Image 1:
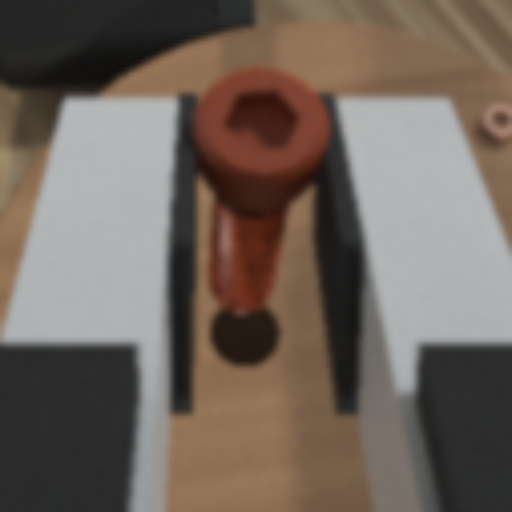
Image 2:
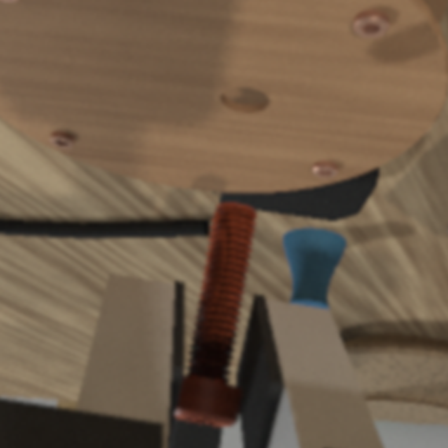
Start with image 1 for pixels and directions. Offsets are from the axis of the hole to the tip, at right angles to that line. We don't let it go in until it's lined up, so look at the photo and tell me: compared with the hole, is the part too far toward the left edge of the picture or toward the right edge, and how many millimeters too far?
Toward the left edge, 0.8 mm

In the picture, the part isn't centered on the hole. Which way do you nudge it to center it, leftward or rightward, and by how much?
Rightward, 0.8 mm

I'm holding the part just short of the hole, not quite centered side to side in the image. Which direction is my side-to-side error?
Leftward.

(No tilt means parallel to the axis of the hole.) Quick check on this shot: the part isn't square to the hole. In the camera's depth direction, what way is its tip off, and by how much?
Toward the camera, 4°

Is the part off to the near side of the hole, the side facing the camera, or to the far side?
near

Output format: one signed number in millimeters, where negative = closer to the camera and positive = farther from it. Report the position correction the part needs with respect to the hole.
1.2

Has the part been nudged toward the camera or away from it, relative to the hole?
Toward it

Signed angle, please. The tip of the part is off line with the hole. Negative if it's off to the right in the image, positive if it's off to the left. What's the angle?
2°

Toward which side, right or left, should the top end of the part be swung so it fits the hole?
left

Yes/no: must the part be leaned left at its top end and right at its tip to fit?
yes
